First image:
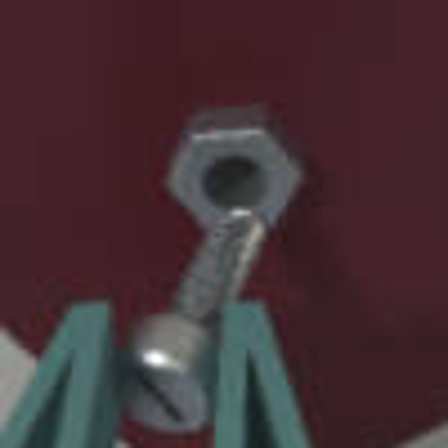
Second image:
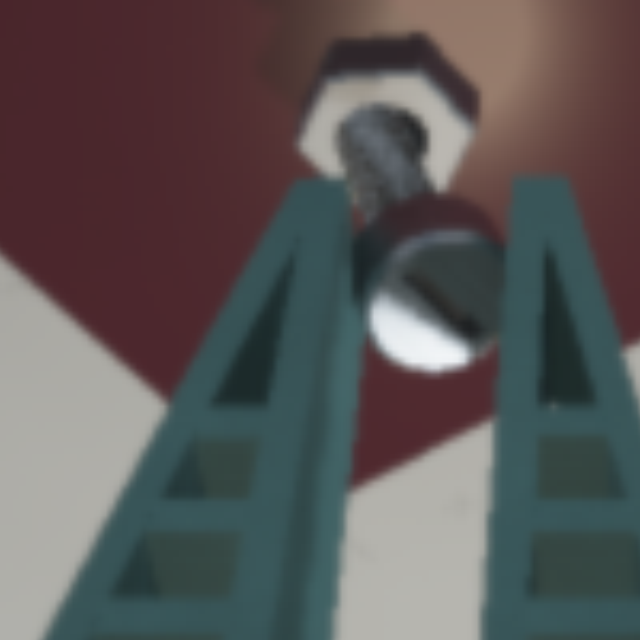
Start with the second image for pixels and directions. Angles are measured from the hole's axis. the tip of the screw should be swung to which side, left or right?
right
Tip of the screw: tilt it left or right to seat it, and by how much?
Right by 15°
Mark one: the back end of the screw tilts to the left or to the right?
right
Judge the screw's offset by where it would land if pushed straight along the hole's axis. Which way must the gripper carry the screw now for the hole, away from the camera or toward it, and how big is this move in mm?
Away from the camera, 3.2 mm.
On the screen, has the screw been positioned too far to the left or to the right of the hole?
It has been positioned too far to the left.
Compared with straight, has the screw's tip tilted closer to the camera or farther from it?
Farther from the camera.
